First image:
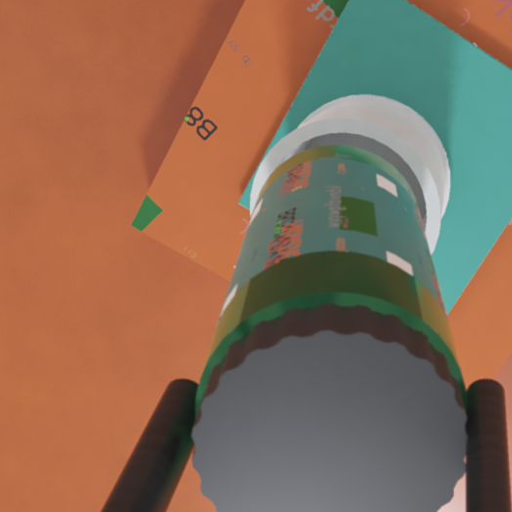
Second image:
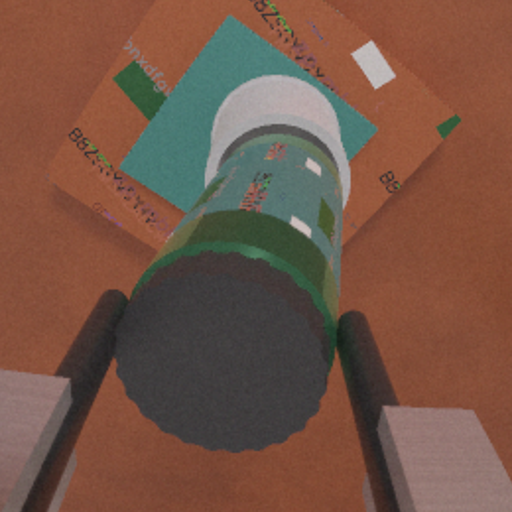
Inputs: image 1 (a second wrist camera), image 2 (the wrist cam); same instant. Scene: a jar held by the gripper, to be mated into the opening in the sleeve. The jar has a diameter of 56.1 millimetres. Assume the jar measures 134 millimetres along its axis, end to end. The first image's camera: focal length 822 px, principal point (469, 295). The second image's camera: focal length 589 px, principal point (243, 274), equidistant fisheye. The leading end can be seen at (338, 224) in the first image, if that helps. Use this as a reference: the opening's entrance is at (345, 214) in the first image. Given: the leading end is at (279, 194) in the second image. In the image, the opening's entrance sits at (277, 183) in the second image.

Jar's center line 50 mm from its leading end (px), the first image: (337, 282)
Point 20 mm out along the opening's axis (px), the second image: (278, 202)
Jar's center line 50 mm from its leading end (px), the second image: (264, 237)
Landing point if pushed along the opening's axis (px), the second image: (279, 182)
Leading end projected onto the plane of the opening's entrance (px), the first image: (343, 215)

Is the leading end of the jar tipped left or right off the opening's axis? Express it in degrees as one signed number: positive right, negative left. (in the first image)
-8

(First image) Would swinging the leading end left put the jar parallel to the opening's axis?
No

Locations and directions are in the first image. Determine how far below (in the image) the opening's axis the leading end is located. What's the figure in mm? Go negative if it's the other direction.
0

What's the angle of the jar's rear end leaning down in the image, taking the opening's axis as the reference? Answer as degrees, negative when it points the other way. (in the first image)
5

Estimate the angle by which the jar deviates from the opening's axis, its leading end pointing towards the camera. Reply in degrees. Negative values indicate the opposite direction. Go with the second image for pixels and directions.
-7

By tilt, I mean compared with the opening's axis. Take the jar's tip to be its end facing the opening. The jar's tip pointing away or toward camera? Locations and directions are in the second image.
away
